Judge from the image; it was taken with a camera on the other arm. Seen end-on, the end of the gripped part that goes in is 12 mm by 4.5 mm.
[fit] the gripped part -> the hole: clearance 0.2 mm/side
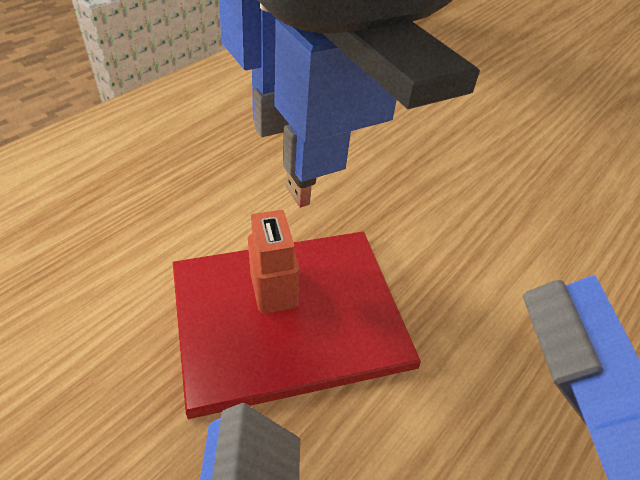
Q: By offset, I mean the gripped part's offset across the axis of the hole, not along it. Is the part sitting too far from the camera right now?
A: Yes
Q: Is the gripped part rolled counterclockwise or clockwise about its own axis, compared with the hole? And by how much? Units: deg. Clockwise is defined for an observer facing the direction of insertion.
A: Counterclockwise, 14°
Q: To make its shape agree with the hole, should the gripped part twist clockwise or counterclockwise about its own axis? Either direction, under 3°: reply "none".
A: Clockwise
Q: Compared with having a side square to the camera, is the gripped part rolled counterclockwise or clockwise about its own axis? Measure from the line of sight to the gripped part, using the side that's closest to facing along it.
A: Counterclockwise
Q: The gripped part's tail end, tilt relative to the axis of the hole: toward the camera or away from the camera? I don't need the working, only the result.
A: Toward
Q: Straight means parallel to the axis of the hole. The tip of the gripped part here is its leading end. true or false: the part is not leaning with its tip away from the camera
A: false
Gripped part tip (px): (297, 195)
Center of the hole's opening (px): (272, 230)
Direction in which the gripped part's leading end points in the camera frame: [-0.08, 0.61, 0.79]
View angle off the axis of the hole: 44°
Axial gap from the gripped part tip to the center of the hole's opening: 12.3 mm
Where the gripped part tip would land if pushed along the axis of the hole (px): (297, 218)
